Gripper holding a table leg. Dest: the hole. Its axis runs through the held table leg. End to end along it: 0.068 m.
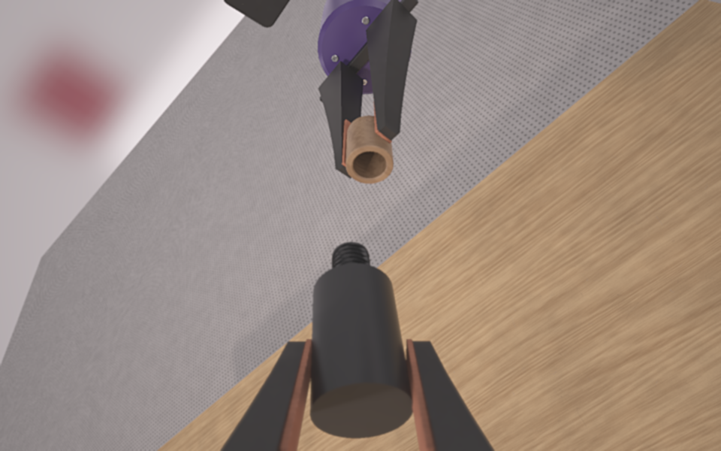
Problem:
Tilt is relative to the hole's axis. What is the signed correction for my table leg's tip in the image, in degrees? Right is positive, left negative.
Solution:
4°

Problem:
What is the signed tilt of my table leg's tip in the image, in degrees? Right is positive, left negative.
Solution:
-4°

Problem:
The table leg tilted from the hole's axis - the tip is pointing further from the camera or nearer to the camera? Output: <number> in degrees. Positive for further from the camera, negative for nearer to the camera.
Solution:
10

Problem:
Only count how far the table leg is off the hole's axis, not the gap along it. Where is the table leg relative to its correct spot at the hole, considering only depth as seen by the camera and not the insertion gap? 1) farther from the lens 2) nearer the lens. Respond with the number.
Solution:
1

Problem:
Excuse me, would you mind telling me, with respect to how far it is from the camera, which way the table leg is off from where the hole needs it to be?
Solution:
Too far from the camera

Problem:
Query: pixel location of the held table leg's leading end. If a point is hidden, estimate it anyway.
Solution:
[350, 255]

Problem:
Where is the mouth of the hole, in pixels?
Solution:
[369, 165]

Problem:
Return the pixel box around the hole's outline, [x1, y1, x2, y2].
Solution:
[352, 152, 386, 179]

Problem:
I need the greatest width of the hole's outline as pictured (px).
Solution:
34

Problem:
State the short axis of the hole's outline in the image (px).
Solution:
27

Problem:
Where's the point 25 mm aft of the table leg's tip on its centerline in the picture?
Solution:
[353, 299]

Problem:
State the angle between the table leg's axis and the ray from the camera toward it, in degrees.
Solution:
40

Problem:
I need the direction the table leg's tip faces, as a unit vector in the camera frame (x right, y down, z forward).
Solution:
[-0.06, -0.59, 0.80]

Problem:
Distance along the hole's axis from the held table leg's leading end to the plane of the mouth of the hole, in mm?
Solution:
53.8 mm

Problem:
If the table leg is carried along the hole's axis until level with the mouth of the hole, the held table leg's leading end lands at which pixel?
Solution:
[352, 173]

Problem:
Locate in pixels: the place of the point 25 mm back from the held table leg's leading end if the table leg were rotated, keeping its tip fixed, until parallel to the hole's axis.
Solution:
[349, 307]

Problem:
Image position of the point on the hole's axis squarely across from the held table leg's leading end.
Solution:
[371, 247]
